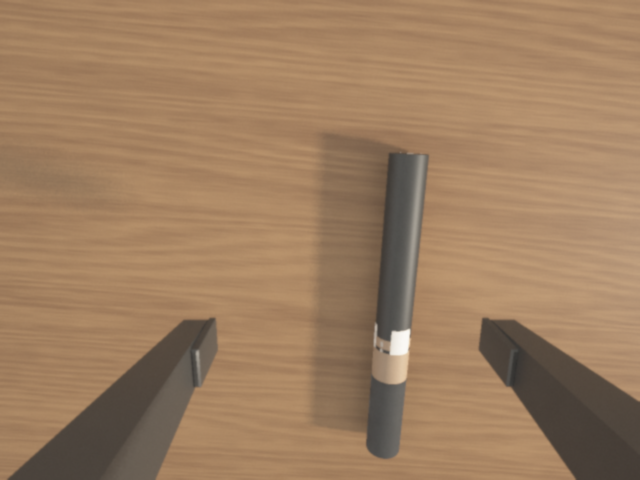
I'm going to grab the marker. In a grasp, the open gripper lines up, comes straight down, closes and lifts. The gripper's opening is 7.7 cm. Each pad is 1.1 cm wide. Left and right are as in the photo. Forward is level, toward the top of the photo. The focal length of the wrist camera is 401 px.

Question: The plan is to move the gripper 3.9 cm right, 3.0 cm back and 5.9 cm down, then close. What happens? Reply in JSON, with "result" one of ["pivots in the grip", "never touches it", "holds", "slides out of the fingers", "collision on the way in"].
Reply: {"result": "holds"}
